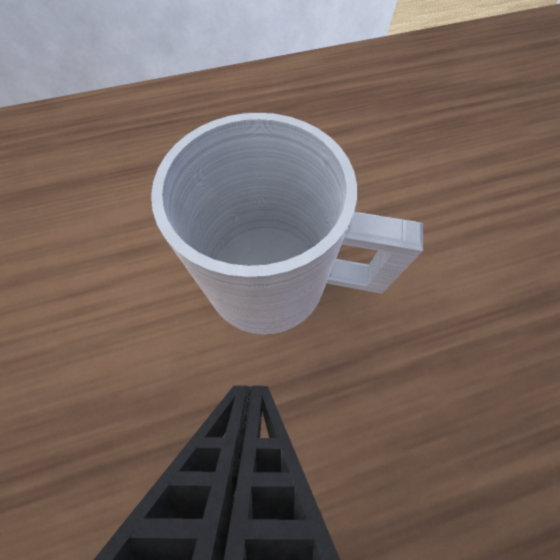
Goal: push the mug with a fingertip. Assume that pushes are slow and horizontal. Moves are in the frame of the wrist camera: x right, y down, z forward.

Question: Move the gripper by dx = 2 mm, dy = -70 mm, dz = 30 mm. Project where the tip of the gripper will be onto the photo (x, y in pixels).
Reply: (261, 206)

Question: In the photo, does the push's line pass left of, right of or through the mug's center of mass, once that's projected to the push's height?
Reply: Left of it

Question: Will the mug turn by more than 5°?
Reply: Yes
